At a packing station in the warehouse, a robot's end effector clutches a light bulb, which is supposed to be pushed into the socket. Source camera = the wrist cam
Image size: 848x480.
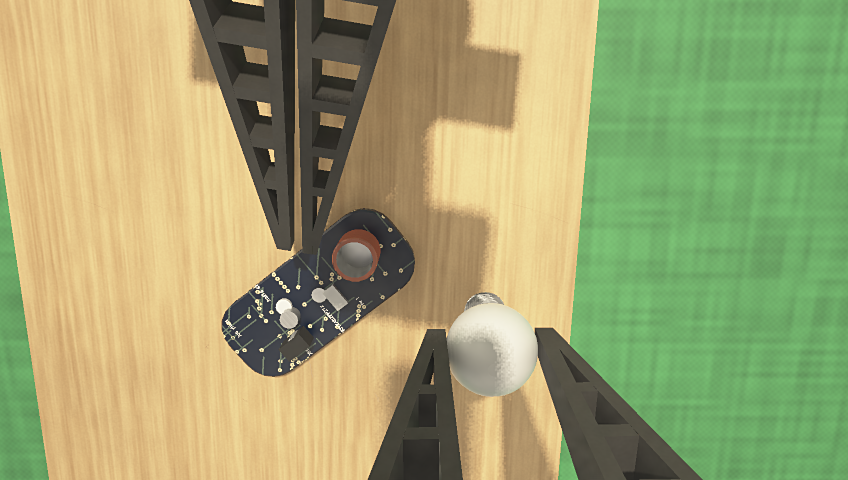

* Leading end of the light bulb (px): (484, 310)
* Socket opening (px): (354, 260)
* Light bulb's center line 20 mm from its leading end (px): (489, 339)
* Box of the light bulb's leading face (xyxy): [464, 291, 505, 329]
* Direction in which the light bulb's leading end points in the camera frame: [0.04, -0.25, 0.97]
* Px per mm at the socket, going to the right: 2.9
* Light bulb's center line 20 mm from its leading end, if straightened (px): (491, 339)
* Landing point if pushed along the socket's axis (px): (475, 272)

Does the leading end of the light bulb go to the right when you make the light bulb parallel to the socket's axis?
No

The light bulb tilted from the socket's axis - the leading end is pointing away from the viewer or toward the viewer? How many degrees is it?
0°

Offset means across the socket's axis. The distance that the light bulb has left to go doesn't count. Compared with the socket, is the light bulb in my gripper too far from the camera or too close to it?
It's too far from the camera.

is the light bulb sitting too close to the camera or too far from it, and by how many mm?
too far from the camera, 0.9 mm
